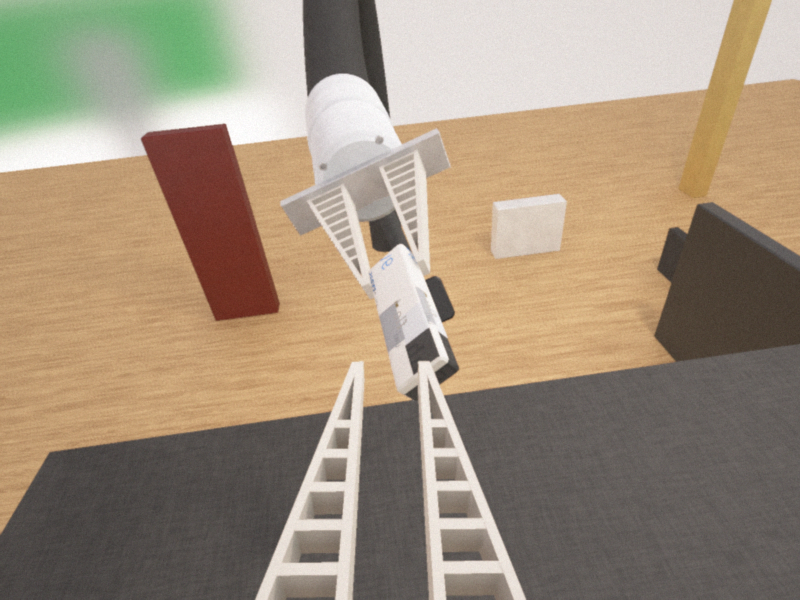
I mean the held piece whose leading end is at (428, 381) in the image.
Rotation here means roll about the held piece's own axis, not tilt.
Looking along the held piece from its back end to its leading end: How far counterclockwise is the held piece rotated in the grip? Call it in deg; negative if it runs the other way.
-20.6

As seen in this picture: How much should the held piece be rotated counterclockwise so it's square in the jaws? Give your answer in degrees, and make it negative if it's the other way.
-20.6

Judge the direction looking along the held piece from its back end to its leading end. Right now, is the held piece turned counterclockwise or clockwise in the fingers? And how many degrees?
clockwise, 20.6°

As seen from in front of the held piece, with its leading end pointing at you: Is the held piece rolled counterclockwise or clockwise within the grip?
counterclockwise
